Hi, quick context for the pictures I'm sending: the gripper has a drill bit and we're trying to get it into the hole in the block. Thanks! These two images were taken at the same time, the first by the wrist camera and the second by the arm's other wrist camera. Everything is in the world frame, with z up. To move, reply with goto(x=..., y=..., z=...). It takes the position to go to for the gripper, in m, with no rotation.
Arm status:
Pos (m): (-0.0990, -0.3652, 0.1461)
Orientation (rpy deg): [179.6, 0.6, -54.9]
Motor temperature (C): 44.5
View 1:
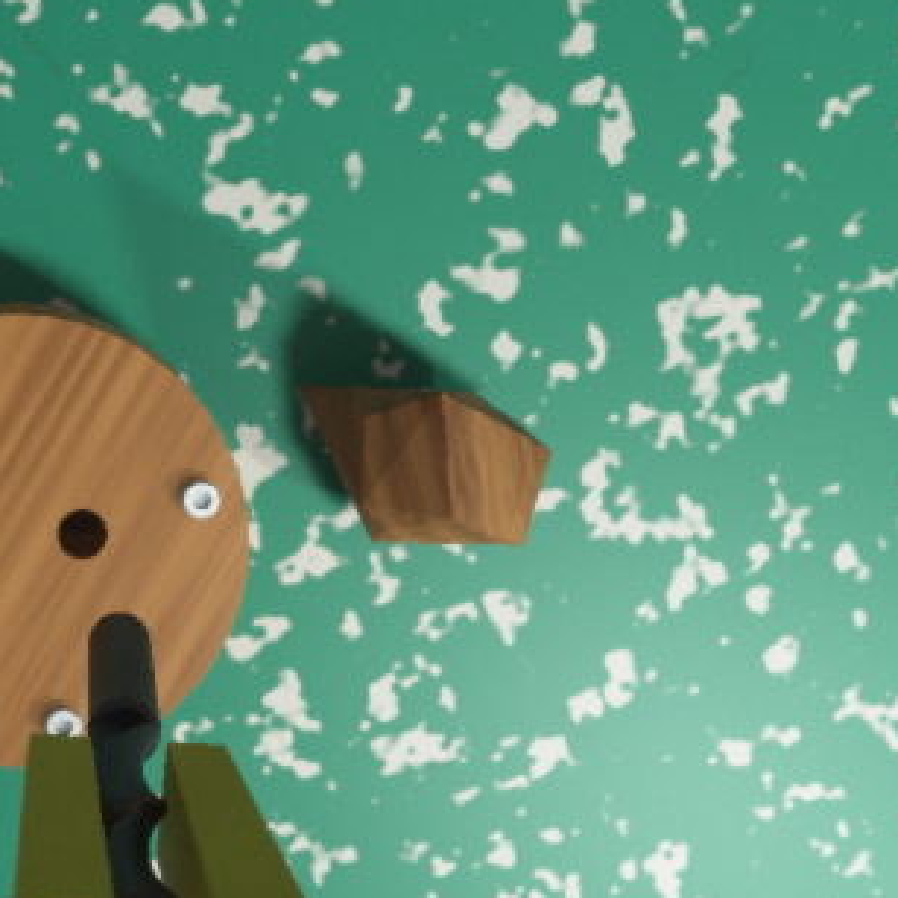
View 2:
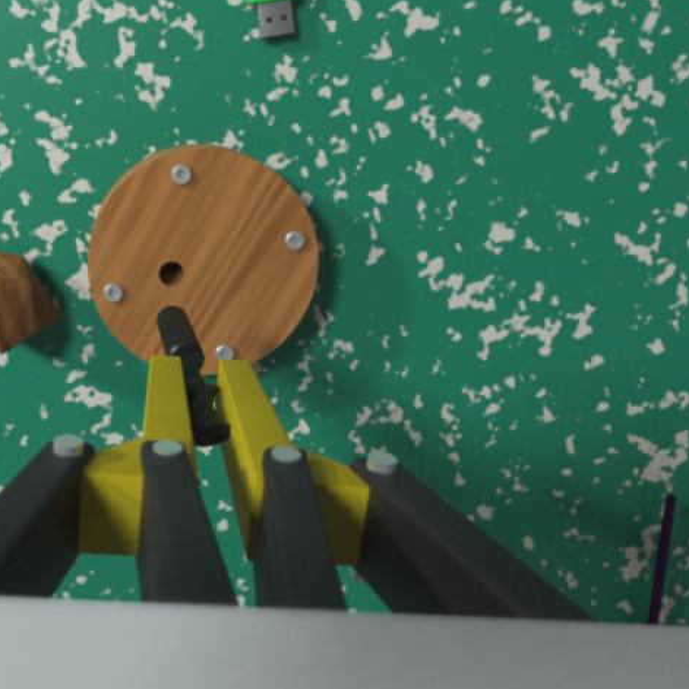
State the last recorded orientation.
[179.6, 0.6, -54.9]
